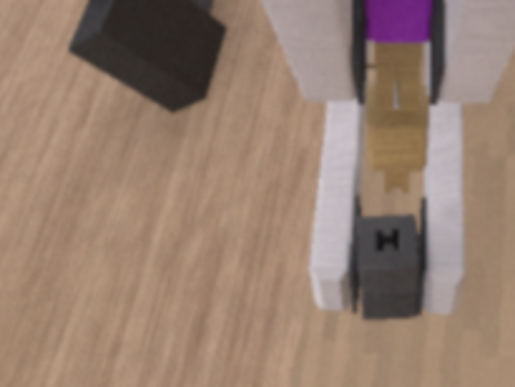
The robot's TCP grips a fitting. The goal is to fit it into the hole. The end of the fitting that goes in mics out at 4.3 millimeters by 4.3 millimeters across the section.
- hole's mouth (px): (387, 240)
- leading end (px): (396, 183)
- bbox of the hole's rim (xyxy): [375, 229, 400, 251]
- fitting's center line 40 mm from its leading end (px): (398, 19)
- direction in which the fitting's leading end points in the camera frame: [-0.01, 0.63, 0.78]
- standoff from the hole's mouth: 11.5 mm
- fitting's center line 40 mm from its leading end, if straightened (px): (398, 19)
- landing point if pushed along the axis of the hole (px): (396, 217)
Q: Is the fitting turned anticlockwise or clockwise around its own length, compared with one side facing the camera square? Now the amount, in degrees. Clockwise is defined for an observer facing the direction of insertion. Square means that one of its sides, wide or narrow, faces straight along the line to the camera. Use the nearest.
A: Can't tell exactly from this view: somewhere between 5° clockwise and 25° anticlockwise. I'd look again from closer, or from another side.
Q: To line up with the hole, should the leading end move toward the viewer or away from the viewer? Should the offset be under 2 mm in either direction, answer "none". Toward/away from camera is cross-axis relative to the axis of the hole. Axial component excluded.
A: toward
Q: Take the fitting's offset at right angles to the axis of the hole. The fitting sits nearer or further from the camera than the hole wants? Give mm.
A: Further, 4.8 mm.
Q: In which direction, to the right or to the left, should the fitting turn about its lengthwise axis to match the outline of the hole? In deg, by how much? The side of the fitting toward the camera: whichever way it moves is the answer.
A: Unclear from this view: somewhere between 18° left and 12° right. A closer look or another angle would help.
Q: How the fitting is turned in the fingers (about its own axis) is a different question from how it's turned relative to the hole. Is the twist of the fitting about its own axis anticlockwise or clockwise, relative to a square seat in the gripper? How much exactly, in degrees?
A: Hard to tell from this view: somewhere between 16° clockwise and 13° anticlockwise. I'd look again from closer, or from another side.
